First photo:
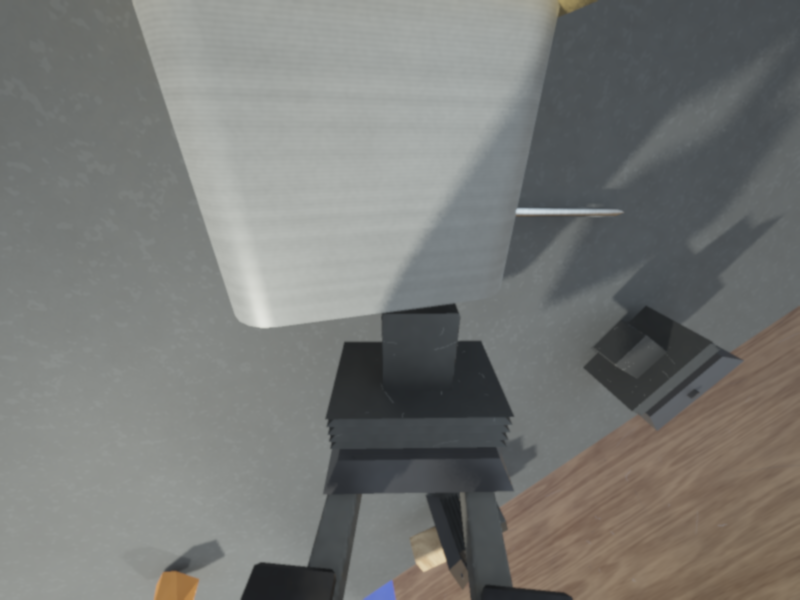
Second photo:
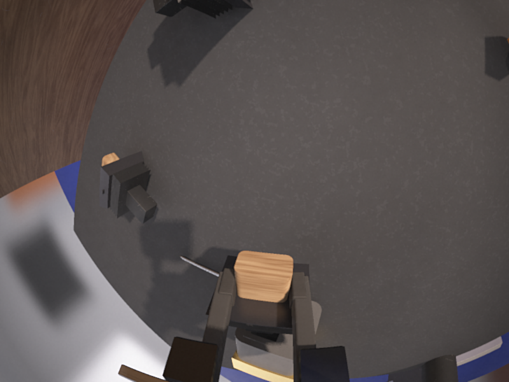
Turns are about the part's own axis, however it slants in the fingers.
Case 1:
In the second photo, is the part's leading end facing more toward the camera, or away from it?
Away
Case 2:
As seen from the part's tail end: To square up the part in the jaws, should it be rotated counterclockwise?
Yes
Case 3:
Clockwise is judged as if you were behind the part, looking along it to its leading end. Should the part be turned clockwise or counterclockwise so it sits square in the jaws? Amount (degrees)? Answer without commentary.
Counterclockwise, 5 degrees
